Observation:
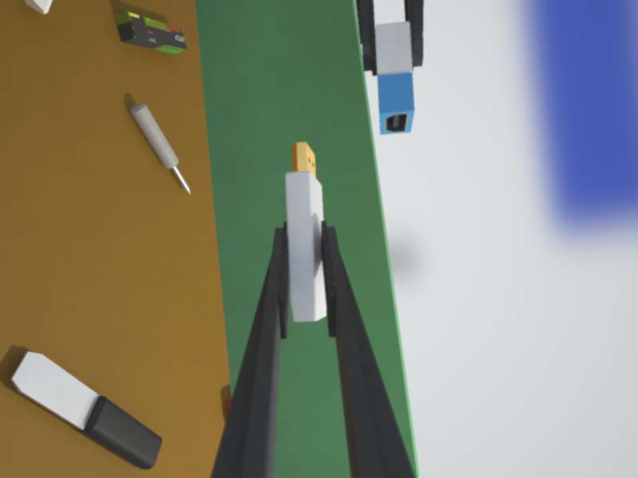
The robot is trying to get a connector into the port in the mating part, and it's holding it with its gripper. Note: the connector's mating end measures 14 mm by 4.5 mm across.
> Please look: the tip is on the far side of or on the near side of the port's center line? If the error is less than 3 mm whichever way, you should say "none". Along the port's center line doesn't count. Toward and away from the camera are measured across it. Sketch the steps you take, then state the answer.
Tip at (303, 148), port at (396, 123)
Gap along the axis ≈ 2.8 mm
Pushed straight in, it lands at (302, 139)
Its miss has a component of 10.6 px to the far side
Scale that way ≈ 1.09 px/mm
Offset = 10.6 / 1.09 = 9.7 mm
Answer: Far side
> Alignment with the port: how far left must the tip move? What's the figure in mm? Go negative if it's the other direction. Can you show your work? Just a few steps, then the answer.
Tip at (303, 148), port at (396, 123)
Gap along the axis ≈ 2.8 mm
Pushed straight in, it lands at (302, 139)
Its miss has a component of 93.8 px left
Scale that way ≈ 3.54 px/mm
Offset = 93.8 / 3.54 = 26.5 mm
Answer: -26.5
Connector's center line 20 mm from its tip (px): (306, 216)
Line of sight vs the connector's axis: 74°
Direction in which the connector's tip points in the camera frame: [-0.05, -0.99, 0.10]
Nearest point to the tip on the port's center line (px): (396, 133)
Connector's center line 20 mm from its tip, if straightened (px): (305, 216)
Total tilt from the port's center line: 1°
